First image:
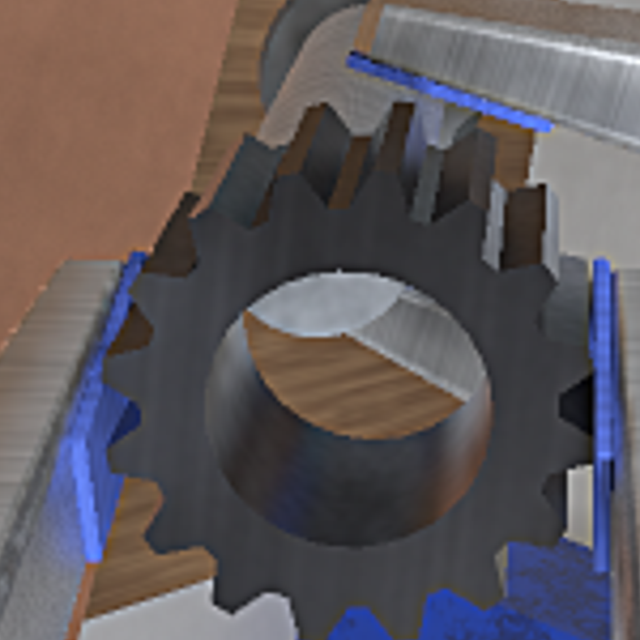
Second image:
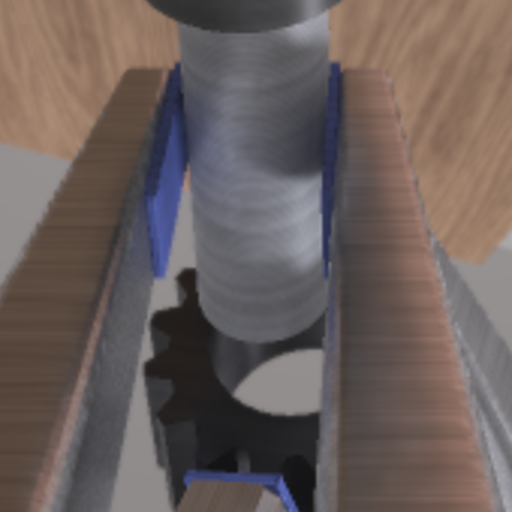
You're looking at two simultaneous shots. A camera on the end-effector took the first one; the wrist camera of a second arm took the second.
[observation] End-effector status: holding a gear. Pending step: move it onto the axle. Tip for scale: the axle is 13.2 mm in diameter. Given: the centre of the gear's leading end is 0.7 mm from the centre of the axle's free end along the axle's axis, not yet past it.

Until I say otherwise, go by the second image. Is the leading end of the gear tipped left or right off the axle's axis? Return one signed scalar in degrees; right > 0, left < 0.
-2
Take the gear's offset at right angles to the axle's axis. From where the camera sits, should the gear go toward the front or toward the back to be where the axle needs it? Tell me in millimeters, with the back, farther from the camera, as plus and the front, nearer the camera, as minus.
+5 mm
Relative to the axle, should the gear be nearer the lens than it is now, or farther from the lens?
Farther
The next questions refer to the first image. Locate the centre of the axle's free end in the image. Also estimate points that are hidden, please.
(315, 238)
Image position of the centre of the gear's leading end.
(371, 316)
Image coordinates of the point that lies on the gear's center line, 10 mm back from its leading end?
(352, 391)
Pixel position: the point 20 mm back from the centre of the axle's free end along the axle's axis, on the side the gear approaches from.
(267, 375)
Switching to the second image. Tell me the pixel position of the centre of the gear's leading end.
(298, 333)
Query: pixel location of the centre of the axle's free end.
(266, 284)
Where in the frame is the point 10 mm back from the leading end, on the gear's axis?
(304, 407)
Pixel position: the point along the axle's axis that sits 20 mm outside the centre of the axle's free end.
(272, 425)
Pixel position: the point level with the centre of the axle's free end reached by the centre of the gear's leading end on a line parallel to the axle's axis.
(298, 328)
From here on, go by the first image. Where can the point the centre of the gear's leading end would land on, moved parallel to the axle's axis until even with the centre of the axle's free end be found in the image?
(372, 311)
